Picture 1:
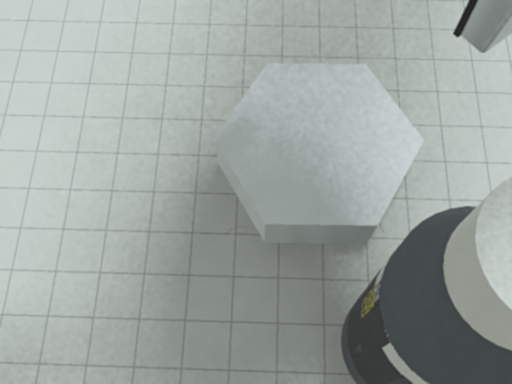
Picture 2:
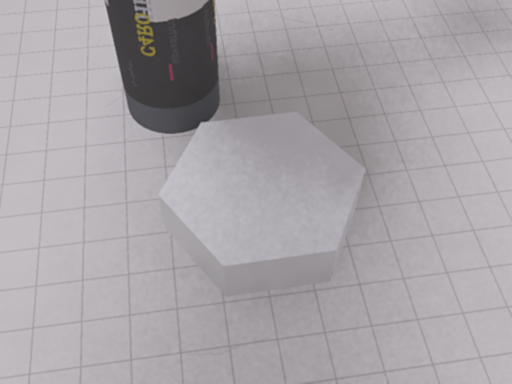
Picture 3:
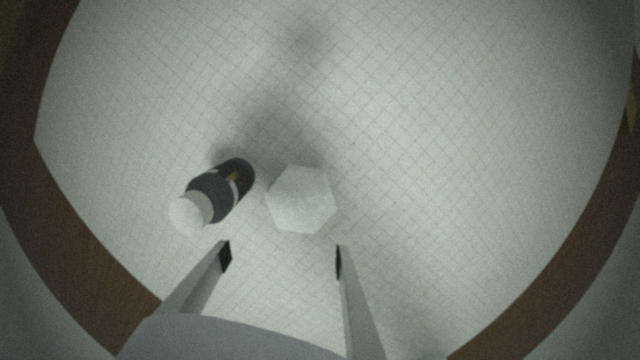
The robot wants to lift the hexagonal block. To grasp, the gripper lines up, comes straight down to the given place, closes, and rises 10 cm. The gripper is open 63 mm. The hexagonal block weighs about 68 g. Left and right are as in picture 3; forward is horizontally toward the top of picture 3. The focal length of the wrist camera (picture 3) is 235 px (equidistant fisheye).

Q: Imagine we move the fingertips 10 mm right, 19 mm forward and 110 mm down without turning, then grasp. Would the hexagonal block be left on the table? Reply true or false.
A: true

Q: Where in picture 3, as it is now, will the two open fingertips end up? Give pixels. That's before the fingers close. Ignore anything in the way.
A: [276, 174] and [339, 176]

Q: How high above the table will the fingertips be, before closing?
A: 13 mm
